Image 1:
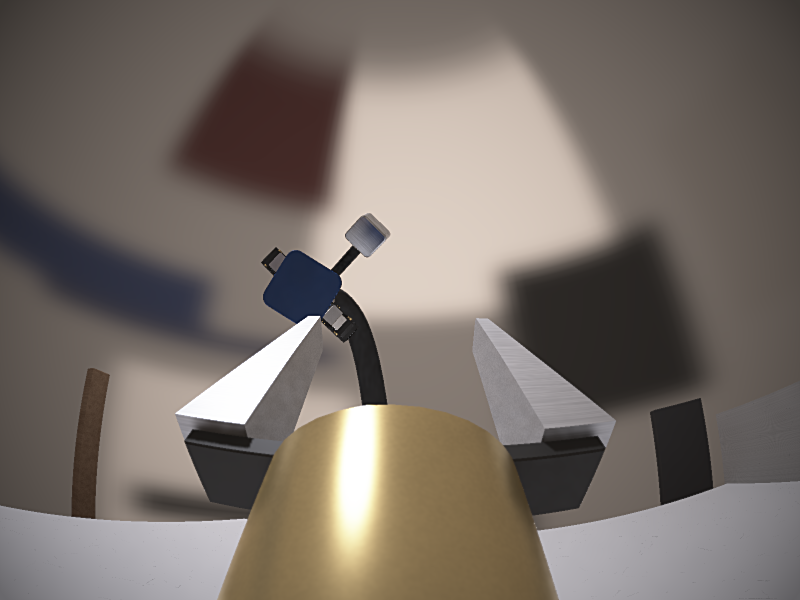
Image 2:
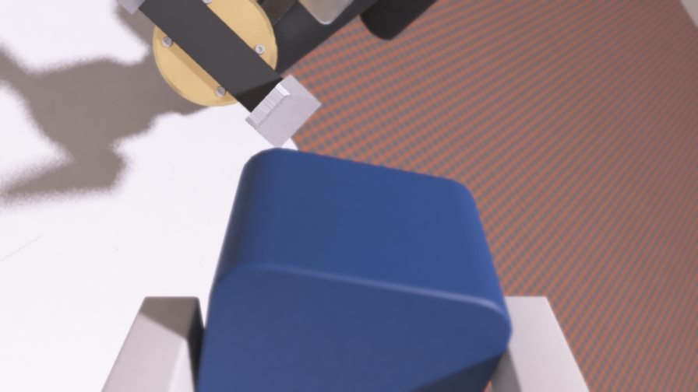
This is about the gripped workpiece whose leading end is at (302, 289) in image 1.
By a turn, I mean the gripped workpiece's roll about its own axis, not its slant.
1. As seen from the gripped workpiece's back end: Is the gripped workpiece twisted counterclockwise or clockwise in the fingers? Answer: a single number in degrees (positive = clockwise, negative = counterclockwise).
12.2
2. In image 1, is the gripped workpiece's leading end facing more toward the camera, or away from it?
toward
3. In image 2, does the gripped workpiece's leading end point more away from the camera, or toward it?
away
